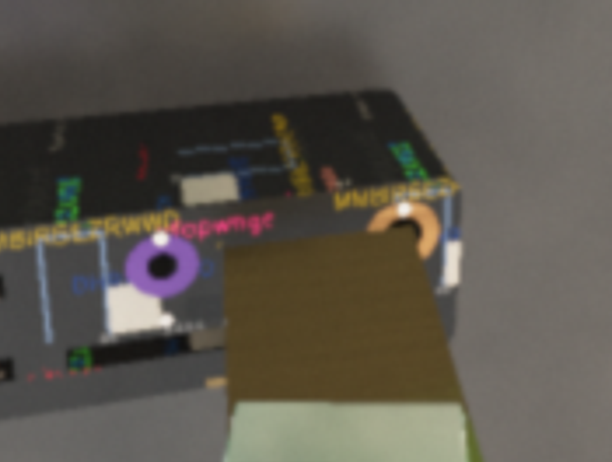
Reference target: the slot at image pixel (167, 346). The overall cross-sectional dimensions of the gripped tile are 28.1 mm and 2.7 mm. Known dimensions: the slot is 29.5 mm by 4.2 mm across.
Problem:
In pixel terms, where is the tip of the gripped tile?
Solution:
[319, 242]
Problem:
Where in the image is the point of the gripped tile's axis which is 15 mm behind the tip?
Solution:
[331, 319]
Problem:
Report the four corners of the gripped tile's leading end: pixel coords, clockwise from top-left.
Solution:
[223, 246], [412, 224], [412, 239], [224, 260]
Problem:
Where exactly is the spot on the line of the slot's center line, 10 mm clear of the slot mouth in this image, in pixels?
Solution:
[170, 393]
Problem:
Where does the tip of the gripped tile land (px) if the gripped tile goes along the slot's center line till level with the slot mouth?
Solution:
[313, 228]
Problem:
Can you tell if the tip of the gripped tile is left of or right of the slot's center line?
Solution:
Right
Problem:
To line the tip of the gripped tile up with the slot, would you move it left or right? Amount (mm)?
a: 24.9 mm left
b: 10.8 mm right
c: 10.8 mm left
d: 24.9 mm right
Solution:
a
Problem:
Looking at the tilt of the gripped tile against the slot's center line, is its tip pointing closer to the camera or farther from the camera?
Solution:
Closer
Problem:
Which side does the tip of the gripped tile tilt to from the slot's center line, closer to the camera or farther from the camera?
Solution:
Closer
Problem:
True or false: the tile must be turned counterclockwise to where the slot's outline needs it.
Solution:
False
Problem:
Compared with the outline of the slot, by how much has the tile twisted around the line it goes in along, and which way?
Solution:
Anticlockwise, 3°.
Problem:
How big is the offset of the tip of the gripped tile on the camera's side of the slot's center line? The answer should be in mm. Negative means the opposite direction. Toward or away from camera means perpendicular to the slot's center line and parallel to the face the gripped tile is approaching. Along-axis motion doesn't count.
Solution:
+14.2
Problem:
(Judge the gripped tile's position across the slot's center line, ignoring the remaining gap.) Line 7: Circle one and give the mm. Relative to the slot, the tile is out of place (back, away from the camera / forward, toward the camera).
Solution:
Forward, toward the camera, 14.2 mm
